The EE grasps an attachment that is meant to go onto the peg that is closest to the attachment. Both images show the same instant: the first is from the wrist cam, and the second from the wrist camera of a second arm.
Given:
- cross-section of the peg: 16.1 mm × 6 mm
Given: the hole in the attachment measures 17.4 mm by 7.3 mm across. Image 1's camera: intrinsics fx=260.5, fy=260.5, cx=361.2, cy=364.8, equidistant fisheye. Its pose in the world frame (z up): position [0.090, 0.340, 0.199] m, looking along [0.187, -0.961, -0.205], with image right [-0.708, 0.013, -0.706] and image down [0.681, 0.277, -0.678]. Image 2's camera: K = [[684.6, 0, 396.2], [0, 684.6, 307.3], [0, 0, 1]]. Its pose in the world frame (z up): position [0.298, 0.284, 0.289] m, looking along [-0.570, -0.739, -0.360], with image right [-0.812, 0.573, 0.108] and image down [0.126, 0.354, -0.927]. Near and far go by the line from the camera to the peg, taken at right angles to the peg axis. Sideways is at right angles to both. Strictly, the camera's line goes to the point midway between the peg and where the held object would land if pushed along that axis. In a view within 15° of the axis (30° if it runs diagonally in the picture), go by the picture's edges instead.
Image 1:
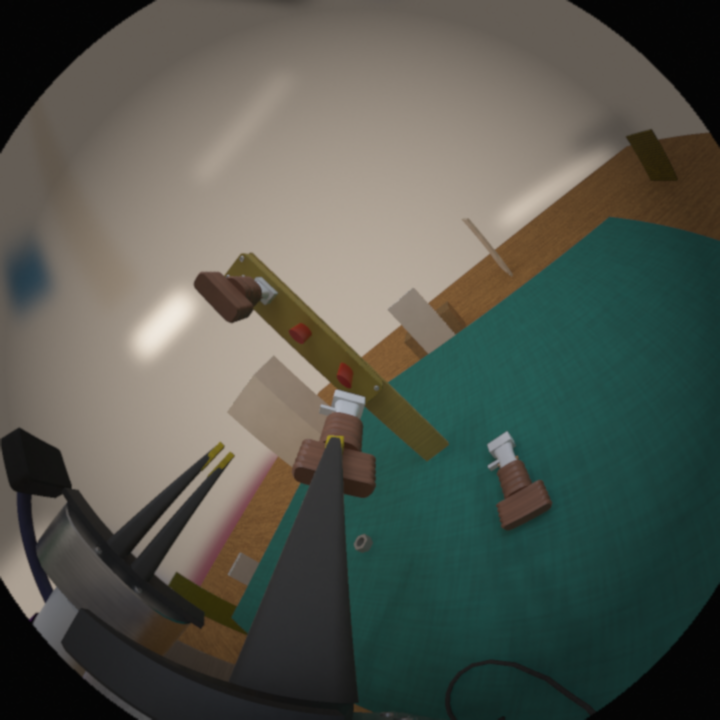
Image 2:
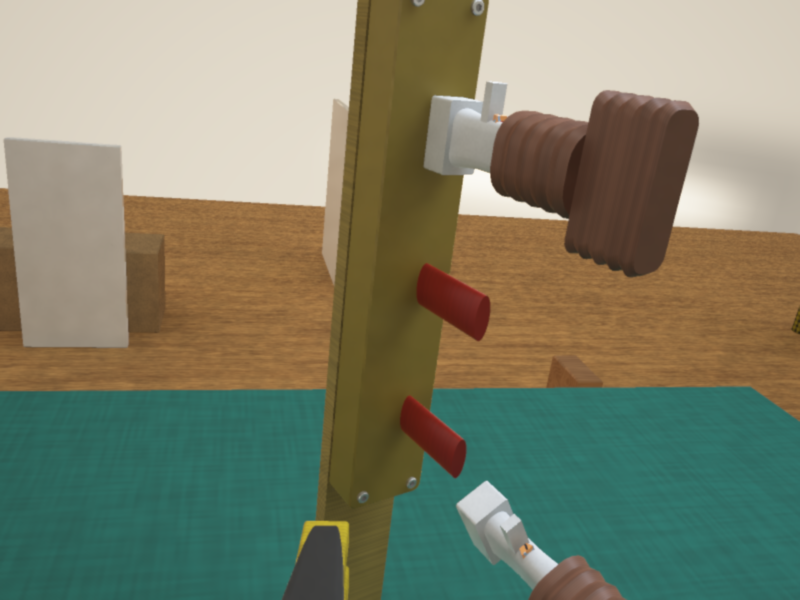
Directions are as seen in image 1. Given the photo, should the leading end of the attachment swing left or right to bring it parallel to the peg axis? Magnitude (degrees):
Left, 1°
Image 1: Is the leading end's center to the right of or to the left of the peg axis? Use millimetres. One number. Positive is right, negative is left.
6.3
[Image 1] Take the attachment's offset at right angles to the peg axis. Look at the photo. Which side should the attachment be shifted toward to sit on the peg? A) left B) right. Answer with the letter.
A
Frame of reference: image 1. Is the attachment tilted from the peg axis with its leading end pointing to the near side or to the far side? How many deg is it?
Near side, 2°
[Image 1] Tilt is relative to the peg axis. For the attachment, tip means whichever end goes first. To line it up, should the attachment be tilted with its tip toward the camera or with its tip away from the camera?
Tilt it 2° with its tip away from the camera.
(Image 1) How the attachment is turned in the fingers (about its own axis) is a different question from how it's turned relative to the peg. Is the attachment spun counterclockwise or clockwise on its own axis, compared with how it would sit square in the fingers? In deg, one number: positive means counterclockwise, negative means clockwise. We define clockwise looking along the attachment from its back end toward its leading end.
-15
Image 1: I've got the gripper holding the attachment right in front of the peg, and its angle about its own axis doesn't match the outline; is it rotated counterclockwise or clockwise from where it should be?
It's rotated 30° counterclockwise from where it should be.
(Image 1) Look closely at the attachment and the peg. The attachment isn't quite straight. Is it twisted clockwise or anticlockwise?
anticlockwise
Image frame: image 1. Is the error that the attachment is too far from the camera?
Yes
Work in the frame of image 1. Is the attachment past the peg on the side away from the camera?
Yes
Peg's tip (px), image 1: (344, 381)
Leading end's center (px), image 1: (348, 400)
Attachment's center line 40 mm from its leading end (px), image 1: (343, 429)
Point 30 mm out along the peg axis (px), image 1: (340, 397)
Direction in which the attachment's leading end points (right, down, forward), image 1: [0.04, -0.34, 0.94]
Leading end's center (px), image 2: (480, 513)
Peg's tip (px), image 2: (459, 459)
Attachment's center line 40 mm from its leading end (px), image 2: (563, 596)
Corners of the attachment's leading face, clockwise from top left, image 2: (454, 504), (486, 479), (503, 520), (473, 545)
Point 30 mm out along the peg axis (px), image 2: (516, 509)
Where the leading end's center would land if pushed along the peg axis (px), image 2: (448, 483)
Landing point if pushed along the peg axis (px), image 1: (349, 391)
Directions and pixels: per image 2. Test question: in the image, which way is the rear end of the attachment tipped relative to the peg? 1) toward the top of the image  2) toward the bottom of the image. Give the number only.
2
